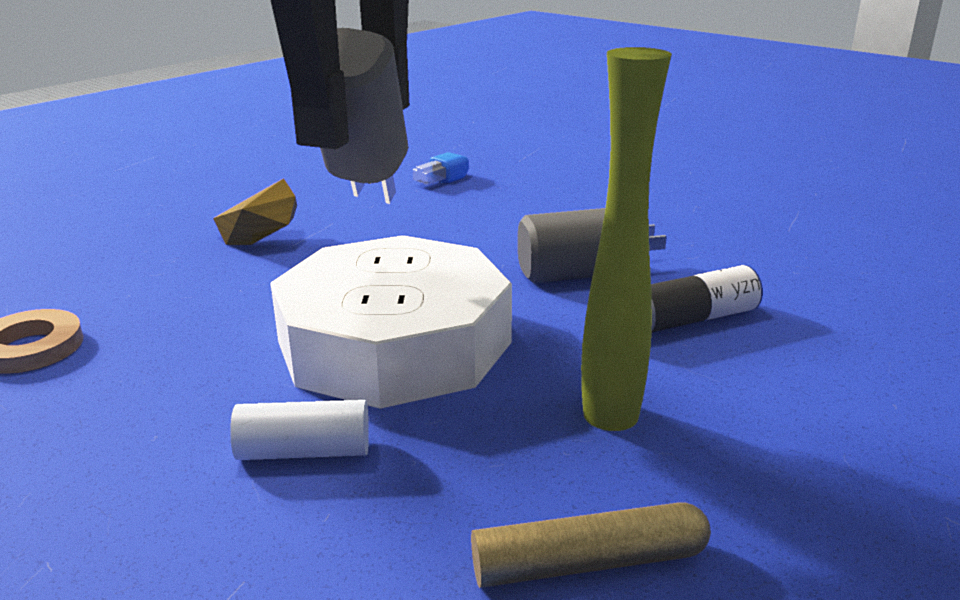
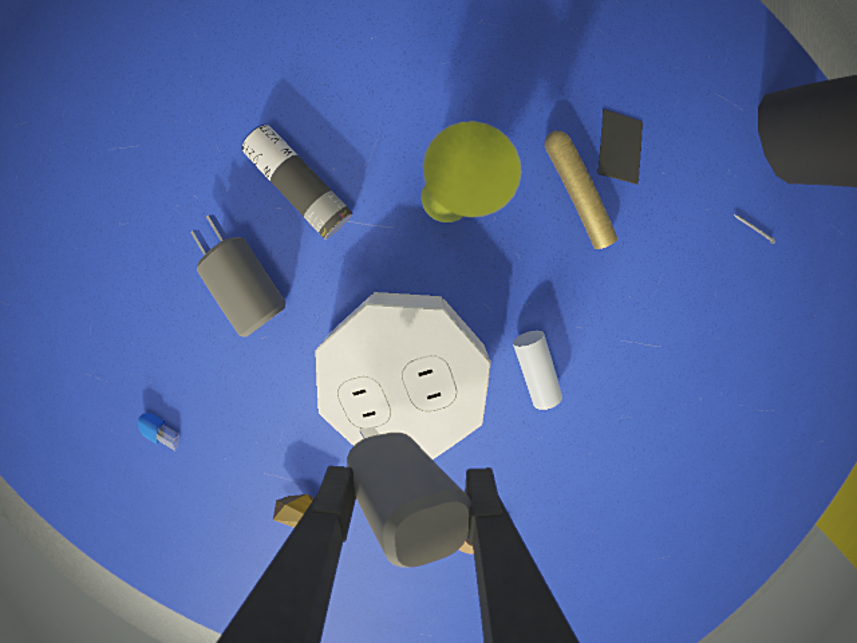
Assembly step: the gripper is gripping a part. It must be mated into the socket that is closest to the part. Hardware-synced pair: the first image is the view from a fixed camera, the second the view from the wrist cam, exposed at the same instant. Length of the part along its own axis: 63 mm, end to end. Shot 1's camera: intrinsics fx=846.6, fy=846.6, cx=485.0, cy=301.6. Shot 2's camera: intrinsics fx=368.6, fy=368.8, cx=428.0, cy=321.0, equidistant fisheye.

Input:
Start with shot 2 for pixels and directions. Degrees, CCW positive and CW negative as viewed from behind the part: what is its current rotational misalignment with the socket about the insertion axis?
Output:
-18.5°

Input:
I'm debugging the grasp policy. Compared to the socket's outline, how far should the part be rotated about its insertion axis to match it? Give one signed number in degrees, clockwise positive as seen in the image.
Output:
-18.5°

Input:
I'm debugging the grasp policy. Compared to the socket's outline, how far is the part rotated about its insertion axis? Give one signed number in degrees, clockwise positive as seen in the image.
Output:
18.5°

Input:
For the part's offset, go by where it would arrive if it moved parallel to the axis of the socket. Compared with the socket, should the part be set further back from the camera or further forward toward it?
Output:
Further forward

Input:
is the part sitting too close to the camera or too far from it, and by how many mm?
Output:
too far from the camera, 1.1 mm

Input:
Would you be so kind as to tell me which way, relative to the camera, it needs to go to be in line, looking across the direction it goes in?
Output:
Toward the camera

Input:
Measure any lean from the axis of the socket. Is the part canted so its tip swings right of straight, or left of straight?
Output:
Left

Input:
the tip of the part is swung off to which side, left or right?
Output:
left

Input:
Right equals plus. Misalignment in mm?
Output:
6.4 mm

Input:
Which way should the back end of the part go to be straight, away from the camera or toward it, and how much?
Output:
Away from the camera, 14.3 degrees.

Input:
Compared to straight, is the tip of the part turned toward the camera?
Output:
No

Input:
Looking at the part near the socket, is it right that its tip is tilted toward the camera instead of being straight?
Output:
No
